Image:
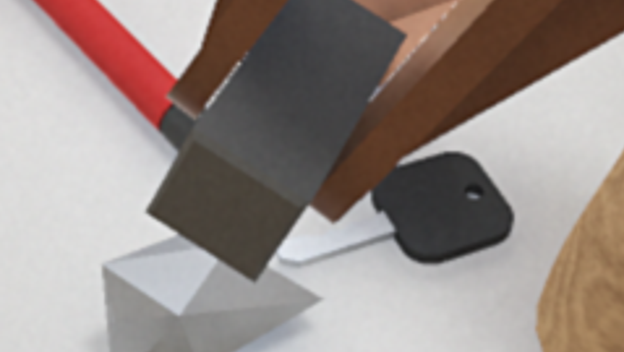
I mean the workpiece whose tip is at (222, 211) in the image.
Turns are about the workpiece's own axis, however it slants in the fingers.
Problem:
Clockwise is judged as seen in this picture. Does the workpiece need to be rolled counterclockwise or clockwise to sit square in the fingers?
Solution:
Clockwise
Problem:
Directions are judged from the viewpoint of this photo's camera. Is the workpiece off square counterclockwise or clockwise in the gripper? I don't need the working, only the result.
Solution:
Counterclockwise
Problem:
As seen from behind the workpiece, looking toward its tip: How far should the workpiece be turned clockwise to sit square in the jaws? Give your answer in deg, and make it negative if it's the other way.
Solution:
-6
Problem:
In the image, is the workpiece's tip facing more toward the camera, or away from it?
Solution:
Toward
